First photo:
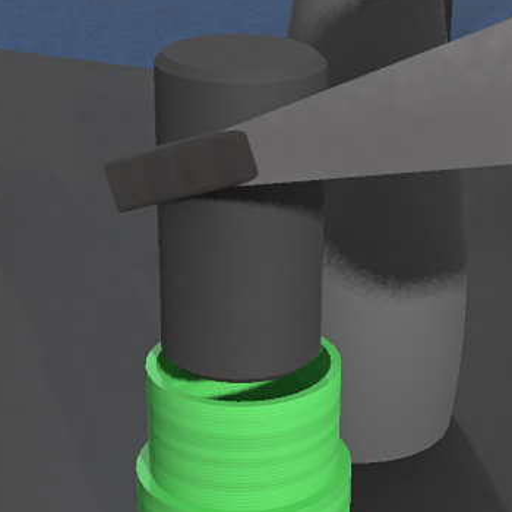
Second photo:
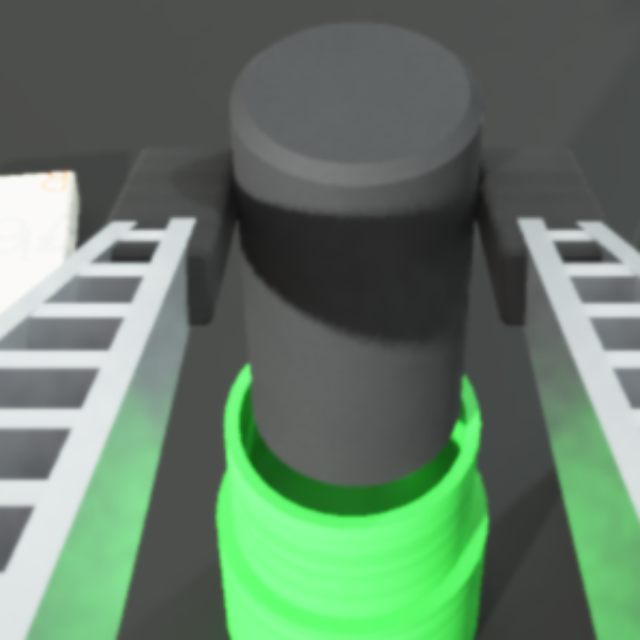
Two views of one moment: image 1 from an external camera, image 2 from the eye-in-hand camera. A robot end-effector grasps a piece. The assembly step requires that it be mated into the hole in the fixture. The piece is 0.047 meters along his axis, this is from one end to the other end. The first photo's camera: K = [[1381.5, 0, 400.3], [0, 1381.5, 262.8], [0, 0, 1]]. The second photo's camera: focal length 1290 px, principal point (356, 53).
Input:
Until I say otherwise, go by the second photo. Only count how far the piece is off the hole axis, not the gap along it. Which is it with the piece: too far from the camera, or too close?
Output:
Too far from the camera, 0.9 mm.
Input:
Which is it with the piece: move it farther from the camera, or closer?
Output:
Move it closer to the camera, 0.9 mm.
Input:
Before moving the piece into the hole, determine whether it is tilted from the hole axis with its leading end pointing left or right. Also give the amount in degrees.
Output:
0°
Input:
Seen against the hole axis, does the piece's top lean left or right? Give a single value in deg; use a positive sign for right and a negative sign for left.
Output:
0
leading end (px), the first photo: (241, 350)
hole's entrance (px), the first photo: (244, 360)
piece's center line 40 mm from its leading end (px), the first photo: (241, 100)
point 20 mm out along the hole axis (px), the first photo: (243, 240)
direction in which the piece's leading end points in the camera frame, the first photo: [-0.04, 0.92, 0.38]
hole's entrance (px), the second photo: (352, 416)
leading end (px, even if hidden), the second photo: (356, 403)
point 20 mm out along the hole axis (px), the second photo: (352, 298)
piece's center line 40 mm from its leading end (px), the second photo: (356, 144)
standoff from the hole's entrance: 1.2 mm
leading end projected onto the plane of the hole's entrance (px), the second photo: (356, 409)
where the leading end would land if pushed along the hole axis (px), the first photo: (241, 357)
